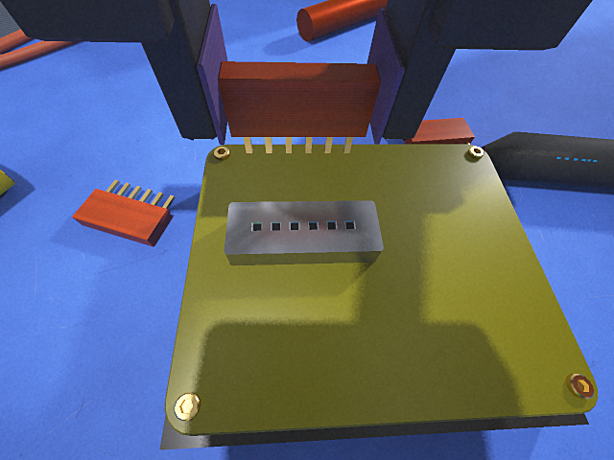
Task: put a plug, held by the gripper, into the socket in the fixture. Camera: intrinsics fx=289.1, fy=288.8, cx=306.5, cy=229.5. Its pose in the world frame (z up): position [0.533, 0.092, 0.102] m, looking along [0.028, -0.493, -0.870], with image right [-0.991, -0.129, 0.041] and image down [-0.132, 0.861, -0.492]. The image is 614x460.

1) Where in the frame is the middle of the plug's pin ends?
(298, 151)
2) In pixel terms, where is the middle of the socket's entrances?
(304, 225)
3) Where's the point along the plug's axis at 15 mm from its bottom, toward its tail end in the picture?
(299, 100)
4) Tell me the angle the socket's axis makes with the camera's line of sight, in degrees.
30
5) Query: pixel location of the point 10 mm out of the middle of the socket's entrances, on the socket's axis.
(305, 204)
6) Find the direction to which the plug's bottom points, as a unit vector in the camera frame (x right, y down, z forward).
[-0.04, 0.49, 0.87]
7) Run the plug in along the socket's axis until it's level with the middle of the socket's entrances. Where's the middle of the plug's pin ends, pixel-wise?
(297, 180)
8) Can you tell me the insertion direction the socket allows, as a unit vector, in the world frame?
[0.00, 0.00, -1.00]
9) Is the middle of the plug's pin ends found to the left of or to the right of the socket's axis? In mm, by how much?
2.3 mm left
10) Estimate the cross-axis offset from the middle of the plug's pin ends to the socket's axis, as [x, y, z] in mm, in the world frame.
[-3.9, 15.3, 0.0]
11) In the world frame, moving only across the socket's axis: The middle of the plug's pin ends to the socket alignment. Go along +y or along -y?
+y
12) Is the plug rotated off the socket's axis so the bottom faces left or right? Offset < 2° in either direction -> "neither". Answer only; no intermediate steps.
neither
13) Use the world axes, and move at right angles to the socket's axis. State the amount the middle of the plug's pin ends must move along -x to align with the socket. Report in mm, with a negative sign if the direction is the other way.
3.9
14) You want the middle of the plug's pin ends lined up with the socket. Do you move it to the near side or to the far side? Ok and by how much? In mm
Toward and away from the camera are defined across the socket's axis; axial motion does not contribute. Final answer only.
15.6 mm to the near side
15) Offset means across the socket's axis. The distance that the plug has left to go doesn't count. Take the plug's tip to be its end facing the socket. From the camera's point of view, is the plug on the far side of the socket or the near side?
The far side
